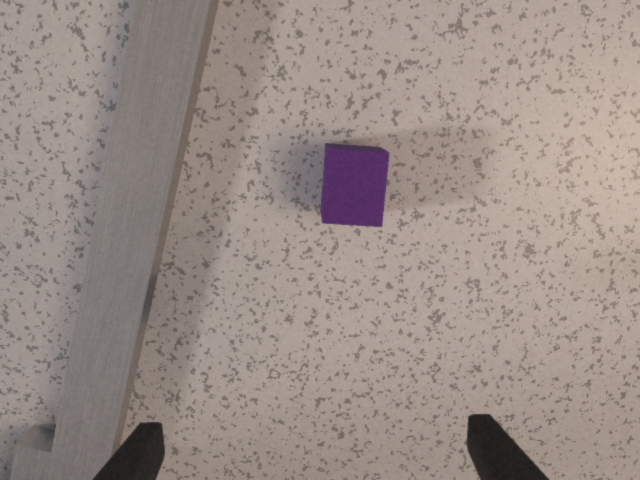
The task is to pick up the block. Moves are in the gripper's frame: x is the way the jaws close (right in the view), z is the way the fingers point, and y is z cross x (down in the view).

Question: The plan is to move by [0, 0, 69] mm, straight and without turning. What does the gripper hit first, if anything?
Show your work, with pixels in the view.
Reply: Path of the gripper's tip: [316, 434] to [314, 329]
Height above the table: 89 mm to 20 mm
Nothing is in the way.
Answer: Nothing
